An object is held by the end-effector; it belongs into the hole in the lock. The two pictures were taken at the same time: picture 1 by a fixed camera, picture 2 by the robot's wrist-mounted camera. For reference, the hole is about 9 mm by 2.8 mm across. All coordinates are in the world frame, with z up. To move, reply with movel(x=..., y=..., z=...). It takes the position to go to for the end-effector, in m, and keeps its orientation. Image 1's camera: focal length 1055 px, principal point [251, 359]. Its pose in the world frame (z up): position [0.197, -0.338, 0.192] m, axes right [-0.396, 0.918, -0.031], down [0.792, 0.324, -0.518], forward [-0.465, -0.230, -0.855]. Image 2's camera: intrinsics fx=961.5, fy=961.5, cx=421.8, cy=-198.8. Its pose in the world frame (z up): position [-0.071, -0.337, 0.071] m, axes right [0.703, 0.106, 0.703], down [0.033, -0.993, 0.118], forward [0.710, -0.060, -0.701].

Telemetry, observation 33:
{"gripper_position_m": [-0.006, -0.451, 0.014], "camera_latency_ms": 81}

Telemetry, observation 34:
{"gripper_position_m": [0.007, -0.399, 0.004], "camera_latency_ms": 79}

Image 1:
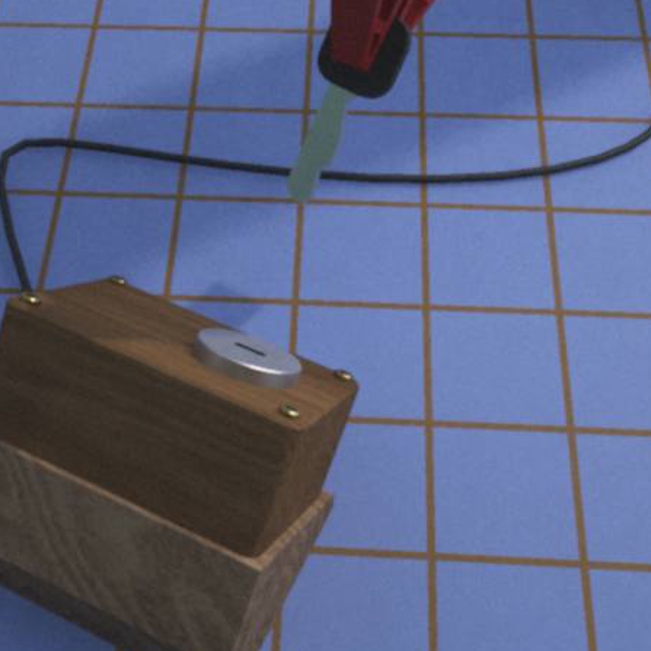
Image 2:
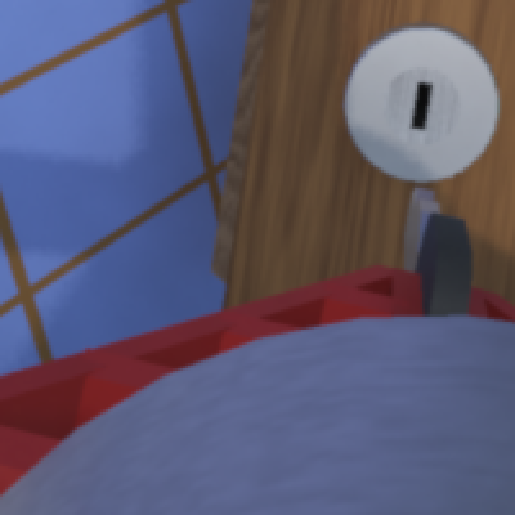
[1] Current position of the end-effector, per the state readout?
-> [0.007, -0.399, 0.004]

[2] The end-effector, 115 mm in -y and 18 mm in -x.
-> movel(x=-0.011, y=-0.514, z=0.004)

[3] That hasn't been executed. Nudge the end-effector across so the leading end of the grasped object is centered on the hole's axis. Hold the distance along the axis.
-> movel(x=0.007, y=-0.398, z=0.004)

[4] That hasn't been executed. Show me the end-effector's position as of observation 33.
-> [-0.006, -0.451, 0.014]
